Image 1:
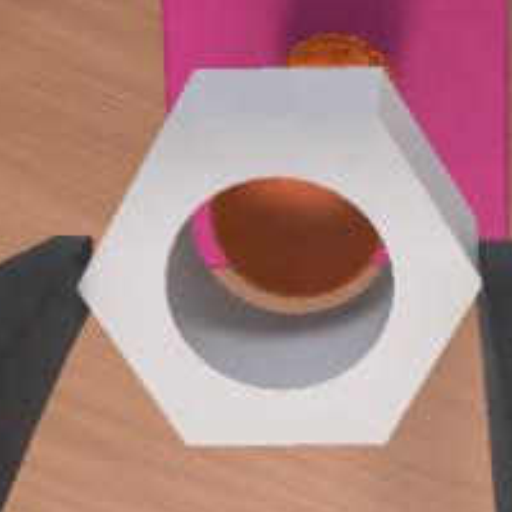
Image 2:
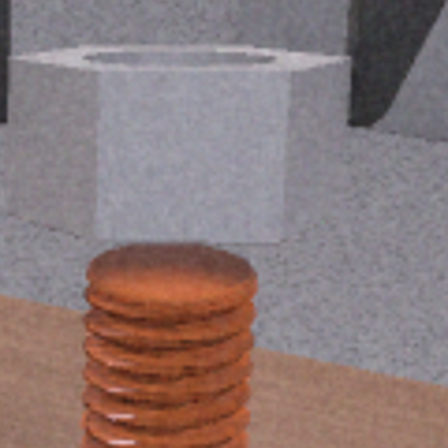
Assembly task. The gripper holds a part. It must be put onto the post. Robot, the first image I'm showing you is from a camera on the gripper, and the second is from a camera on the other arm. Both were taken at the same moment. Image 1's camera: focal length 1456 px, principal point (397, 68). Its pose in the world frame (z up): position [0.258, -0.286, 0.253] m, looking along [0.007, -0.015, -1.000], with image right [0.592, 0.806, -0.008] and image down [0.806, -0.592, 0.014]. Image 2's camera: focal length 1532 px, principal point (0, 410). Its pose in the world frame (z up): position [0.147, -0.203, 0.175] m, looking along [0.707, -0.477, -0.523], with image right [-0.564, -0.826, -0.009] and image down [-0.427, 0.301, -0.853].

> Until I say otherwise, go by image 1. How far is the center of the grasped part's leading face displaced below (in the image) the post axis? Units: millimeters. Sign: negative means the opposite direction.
-0.9
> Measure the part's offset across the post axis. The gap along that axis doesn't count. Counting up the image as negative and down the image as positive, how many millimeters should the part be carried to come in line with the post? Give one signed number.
+0.9 mm
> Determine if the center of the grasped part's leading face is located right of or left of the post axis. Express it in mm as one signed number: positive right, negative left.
0.0
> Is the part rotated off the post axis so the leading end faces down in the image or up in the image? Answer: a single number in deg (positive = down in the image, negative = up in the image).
-6.3
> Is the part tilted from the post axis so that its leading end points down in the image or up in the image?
Up
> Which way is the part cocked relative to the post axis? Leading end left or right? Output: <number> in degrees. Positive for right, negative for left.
0.2
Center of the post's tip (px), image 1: (298, 212)
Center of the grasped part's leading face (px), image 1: (294, 219)
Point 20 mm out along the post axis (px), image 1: (283, 265)
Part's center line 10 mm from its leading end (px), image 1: (286, 256)
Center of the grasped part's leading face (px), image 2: (173, 215)
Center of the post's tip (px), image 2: (171, 267)
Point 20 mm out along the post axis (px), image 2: (178, 89)
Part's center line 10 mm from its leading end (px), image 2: (177, 124)
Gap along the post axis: 6.2 mm
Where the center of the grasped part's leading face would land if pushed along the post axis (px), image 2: (171, 269)
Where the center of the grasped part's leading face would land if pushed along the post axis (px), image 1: (298, 204)
